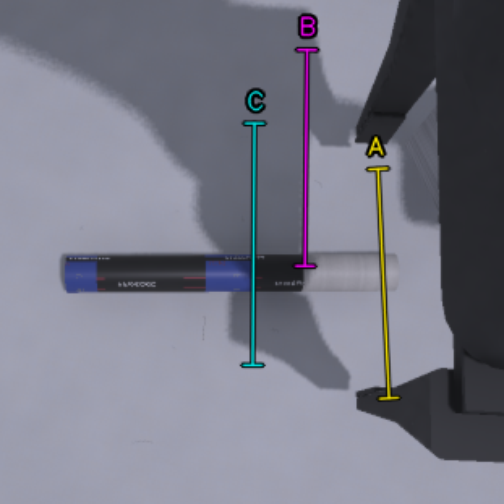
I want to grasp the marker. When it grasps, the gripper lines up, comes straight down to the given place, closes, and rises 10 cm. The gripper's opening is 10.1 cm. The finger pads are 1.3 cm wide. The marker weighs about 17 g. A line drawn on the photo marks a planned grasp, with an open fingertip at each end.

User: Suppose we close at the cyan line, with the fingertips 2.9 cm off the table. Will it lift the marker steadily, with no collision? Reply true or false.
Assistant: false
